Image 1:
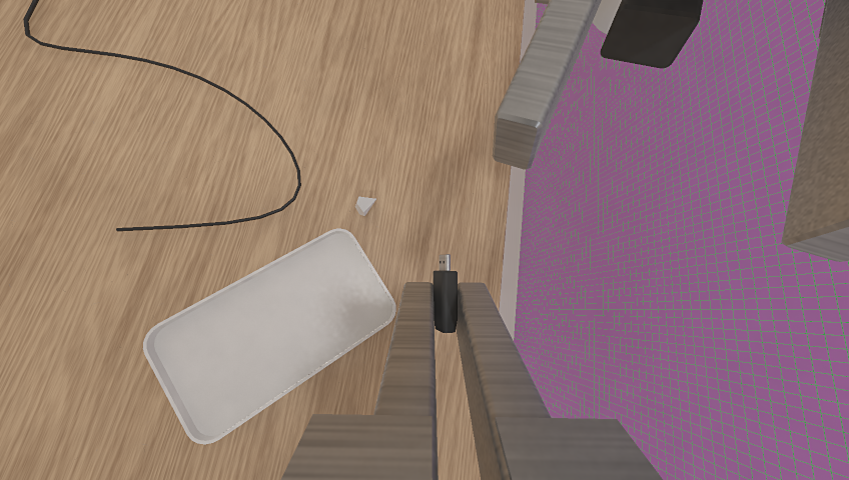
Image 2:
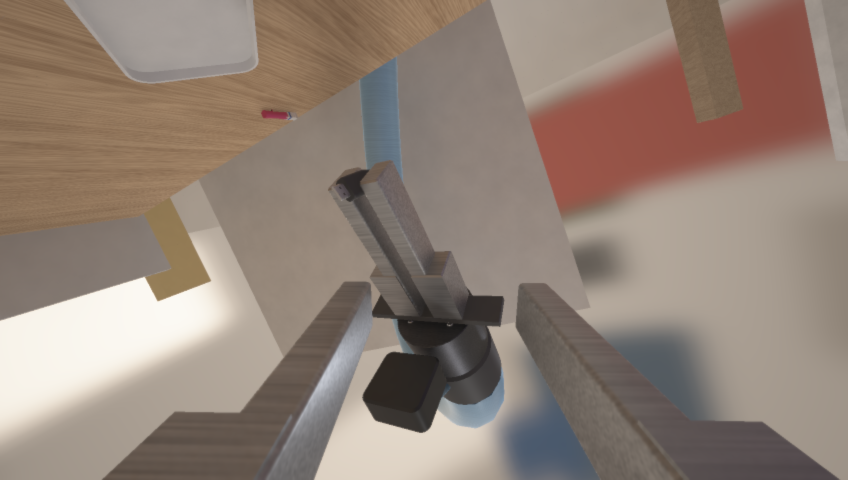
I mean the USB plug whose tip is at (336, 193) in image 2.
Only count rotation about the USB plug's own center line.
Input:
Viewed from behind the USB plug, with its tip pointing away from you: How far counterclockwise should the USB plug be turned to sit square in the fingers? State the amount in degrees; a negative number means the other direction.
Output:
21

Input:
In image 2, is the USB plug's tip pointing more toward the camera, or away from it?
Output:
Toward
